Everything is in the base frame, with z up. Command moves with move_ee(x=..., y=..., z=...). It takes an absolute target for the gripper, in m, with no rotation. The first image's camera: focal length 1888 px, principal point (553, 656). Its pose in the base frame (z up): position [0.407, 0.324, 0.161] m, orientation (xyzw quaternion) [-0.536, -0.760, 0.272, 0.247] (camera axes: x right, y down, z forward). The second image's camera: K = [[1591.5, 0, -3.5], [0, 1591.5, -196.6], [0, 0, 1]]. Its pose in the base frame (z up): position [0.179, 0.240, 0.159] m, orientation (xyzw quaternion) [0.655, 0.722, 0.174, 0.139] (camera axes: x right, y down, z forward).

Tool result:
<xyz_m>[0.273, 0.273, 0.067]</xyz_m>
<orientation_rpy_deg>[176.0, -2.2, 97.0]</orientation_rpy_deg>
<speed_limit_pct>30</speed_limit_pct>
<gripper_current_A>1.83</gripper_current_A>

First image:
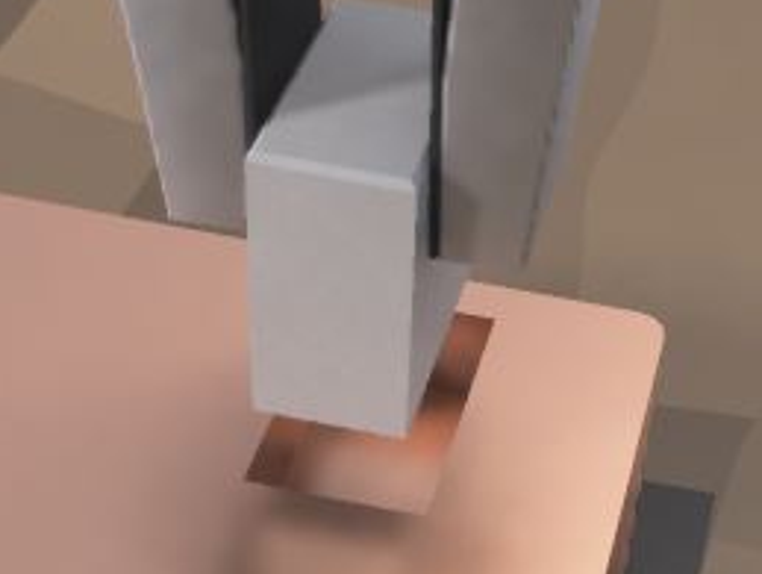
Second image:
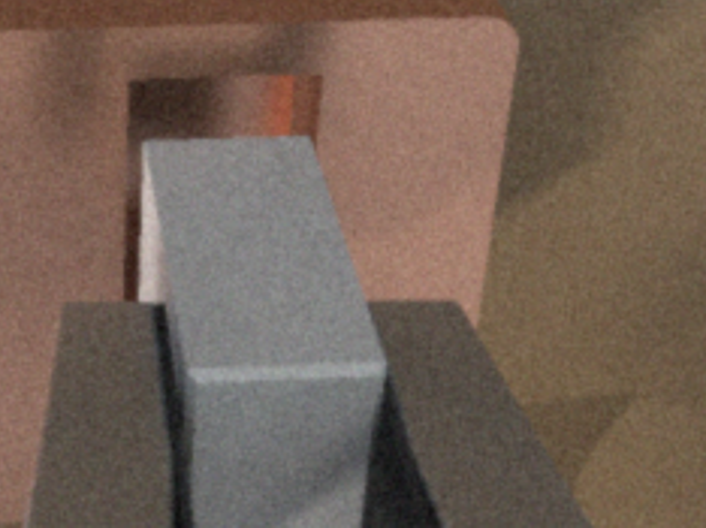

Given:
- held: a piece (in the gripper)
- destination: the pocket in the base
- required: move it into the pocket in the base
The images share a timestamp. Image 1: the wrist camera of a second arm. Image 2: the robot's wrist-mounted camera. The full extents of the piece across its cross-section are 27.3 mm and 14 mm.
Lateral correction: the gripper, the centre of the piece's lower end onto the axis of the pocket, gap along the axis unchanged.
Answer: move_ee(x=0.273, y=0.274, z=0.067)
